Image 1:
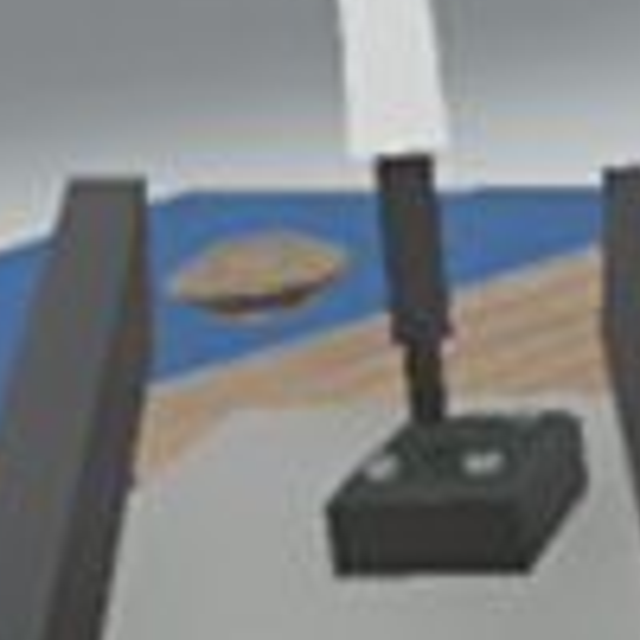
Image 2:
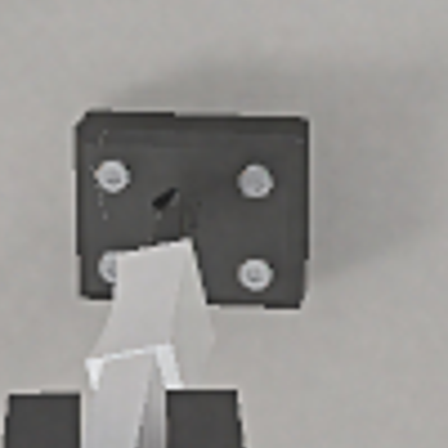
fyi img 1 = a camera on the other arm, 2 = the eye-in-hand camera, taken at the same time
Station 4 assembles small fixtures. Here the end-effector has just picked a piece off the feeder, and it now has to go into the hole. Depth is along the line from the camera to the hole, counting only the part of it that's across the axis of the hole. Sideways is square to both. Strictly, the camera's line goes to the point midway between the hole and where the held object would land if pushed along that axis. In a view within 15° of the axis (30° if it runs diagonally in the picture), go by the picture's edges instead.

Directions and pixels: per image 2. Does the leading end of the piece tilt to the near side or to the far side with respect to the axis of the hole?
Far side
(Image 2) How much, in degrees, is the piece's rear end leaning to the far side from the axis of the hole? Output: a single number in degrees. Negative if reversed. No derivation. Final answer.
-3.2
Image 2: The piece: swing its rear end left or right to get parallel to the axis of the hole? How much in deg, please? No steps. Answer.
Left, 5.4 deg
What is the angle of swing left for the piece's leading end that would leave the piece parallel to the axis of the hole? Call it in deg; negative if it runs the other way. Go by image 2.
-5.4
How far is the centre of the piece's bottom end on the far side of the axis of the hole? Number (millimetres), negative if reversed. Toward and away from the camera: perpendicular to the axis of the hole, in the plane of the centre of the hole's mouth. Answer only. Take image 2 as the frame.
-1.7
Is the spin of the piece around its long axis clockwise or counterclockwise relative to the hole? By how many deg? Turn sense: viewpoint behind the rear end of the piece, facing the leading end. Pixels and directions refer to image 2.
Can't tell exactly from this view: probably between 6.0 deg counterclockwise and 36.0 deg counterclockwise. I'd look again from closer, or from another side.
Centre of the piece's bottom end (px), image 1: [430, 418]
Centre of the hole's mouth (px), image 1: [436, 450]
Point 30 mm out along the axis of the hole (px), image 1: [401, 201]
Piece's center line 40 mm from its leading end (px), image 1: [395, 82]
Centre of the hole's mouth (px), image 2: [173, 209]
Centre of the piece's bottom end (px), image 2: [183, 211]
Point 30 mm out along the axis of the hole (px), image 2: [127, 287]
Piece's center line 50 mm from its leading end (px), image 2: [154, 356]
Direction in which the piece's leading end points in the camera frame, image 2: [0.06, -0.30, 0.95]
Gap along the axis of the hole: 3.4 mm
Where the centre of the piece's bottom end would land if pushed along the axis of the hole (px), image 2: [187, 203]
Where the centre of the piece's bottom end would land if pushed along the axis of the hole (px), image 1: [434, 446]
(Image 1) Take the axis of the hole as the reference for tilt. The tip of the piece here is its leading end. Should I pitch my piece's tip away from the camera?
Yes.
